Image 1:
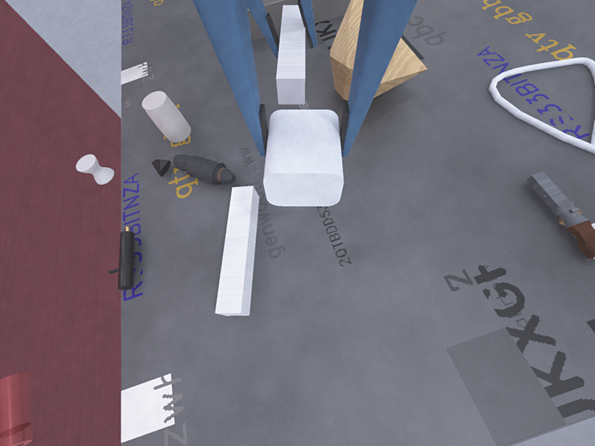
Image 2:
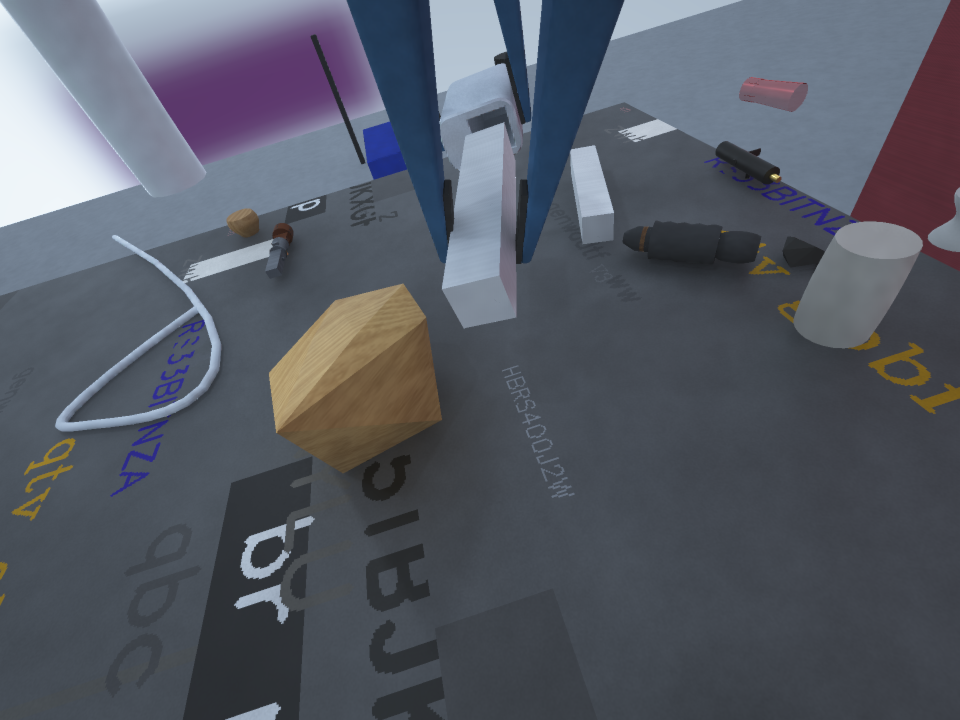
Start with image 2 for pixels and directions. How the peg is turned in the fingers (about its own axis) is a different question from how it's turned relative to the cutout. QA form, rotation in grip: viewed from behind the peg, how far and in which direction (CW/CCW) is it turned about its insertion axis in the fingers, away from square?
19° CCW
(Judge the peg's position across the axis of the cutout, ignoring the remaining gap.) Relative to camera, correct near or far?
Far
